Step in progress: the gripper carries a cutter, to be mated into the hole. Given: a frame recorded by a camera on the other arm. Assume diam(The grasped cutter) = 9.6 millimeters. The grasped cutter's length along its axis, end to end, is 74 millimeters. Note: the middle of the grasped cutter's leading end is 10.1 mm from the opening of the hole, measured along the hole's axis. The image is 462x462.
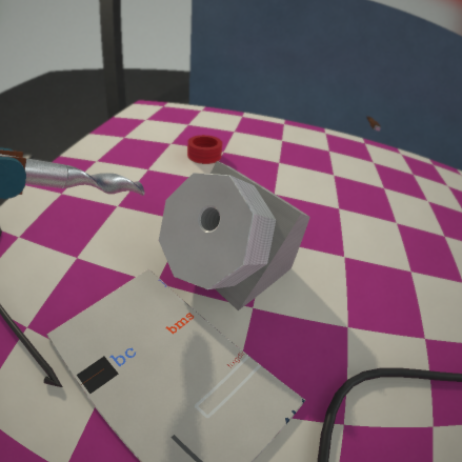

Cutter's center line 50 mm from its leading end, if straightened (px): [44, 166]
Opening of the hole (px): [208, 218]
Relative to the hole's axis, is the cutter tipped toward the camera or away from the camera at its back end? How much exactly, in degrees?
Toward, 1.1 degrees
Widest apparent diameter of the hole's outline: 24 px
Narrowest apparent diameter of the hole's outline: 19 px
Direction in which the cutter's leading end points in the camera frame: [0.61, 0.04, 0.79]
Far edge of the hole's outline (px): [199, 216]
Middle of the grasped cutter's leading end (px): [140, 188]
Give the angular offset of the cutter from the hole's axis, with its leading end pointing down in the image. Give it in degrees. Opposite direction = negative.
-3.2
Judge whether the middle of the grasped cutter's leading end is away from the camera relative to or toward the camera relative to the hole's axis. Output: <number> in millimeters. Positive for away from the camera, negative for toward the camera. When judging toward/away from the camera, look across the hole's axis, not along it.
37.1
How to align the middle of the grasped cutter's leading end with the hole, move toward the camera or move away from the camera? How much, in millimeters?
Toward, 37.1 mm
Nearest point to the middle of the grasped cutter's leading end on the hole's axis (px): [193, 216]
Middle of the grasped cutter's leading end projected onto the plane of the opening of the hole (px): [155, 191]
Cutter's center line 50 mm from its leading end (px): [43, 173]
